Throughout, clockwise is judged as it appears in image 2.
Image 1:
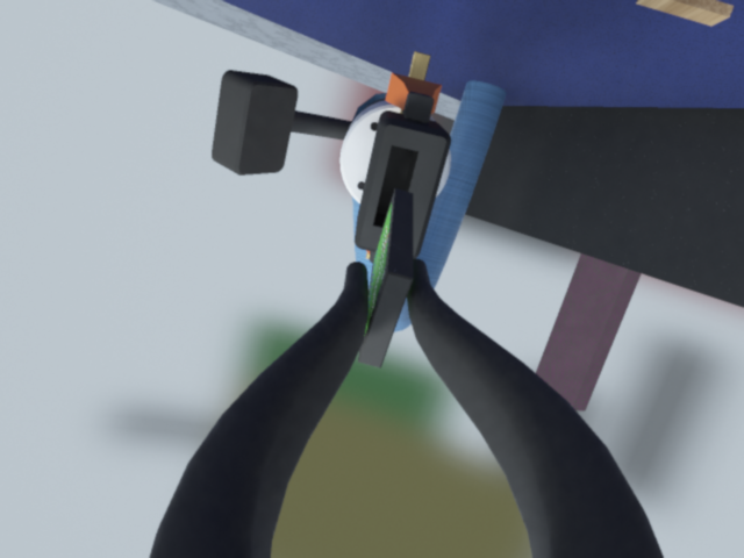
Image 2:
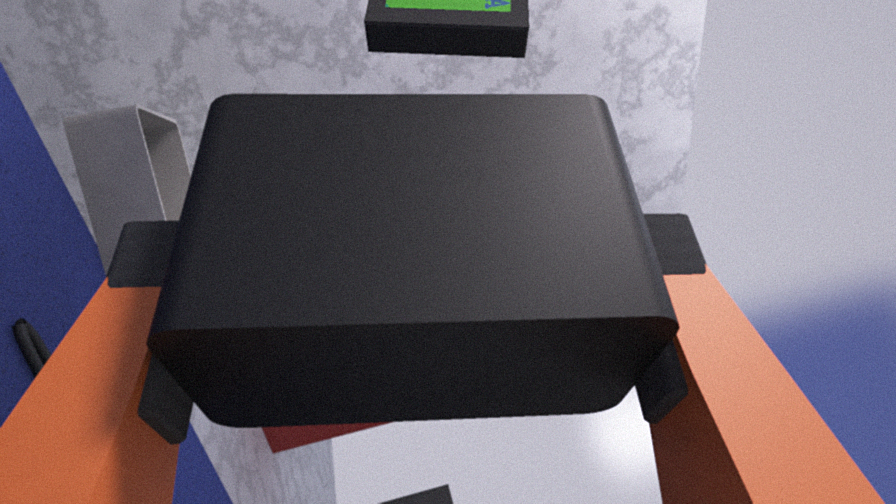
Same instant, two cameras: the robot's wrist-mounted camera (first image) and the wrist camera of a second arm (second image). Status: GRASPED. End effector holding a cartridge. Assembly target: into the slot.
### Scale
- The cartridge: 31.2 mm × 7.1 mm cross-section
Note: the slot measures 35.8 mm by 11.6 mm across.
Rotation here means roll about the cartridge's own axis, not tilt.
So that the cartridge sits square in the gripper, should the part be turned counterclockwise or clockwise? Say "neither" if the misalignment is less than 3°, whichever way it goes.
clockwise

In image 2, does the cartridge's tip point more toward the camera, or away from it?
toward
